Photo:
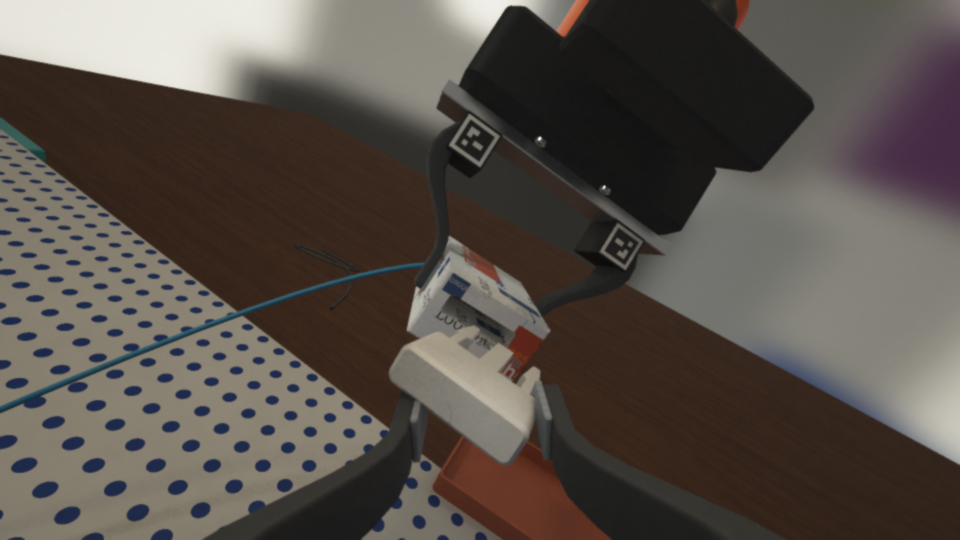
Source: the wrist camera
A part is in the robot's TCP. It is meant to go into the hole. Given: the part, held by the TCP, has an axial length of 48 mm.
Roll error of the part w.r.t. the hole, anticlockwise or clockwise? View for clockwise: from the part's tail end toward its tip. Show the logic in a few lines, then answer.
Across its tip, its midline runs from (467, 333) to (535, 380)
Matched to the hole, that would run from (469, 331) to (533, 382)
So it's rolled about 4° anticlockwise
Answer: Anticlockwise
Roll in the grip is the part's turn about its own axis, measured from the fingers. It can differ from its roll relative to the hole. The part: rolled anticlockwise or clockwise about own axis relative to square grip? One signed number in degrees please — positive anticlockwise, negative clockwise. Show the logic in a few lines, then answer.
Across its tip, its midline runs from (467, 333) to (535, 380)
Square in the fingers, that would run from (462, 355) to (541, 358)
So it's rolled about 33° clockwise
Answer: -33
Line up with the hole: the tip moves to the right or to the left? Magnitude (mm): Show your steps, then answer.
Tip at (500, 356), hole at (478, 322)
Gap along the axis ≈ 23.1 mm
Pushed straight in, it lands at (492, 328)
Its miss has a component of 11.9 px to the right
Scale that way ≈ 2.67 px/mm
Offset = 11.9 / 2.67 = 4.5 mm
Answer: 4.5 mm left
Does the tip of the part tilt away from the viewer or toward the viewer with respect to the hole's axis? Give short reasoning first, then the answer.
Tip at (500, 356)
30 mm back along its center line: (476, 381)
If it were straight, that would be at (516, 411)
The difference has a component of 32.9 px toward the viewer
At about 3.49 px/mm, that's 32.9 / 3.49 = 9.4 mm
Its tail end leans asin(9.4 / 30) = 18° that way, so its tip points away from the viewer
Answer: Away
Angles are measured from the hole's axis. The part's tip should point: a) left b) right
a
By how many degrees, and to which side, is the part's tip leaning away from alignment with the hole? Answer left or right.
16 degrees, right
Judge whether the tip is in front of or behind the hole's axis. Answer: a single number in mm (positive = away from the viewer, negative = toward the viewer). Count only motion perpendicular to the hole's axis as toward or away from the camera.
3.5
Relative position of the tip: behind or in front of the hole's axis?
Behind
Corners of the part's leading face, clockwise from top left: (473, 324), (541, 371), (529, 389), (462, 342)
